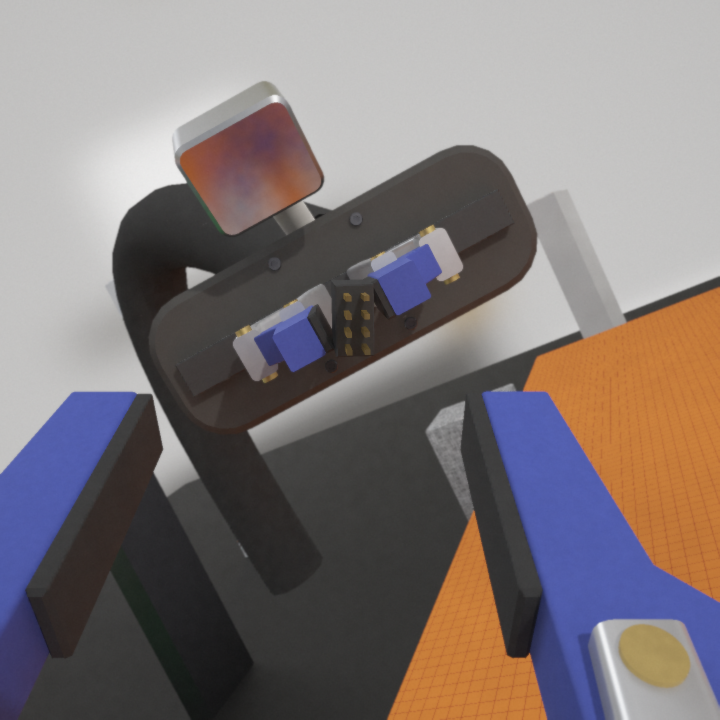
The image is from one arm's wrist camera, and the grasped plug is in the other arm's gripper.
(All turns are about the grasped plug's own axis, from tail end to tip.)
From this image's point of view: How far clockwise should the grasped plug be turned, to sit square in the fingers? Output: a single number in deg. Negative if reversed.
-27

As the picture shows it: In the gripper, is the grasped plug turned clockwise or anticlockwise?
Clockwise

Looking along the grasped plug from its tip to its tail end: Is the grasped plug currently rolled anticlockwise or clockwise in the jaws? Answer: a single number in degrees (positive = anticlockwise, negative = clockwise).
-27

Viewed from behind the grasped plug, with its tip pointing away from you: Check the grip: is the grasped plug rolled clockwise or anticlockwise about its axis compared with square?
Anticlockwise
